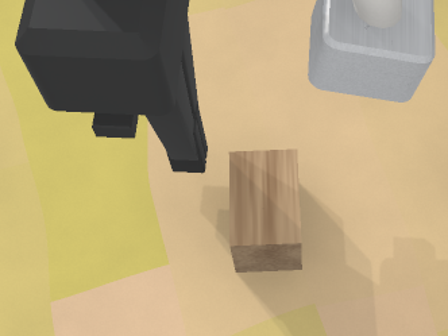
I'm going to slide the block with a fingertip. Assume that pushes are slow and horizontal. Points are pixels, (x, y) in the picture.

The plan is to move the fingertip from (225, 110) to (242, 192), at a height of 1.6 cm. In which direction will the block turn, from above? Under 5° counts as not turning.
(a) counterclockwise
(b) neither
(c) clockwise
a
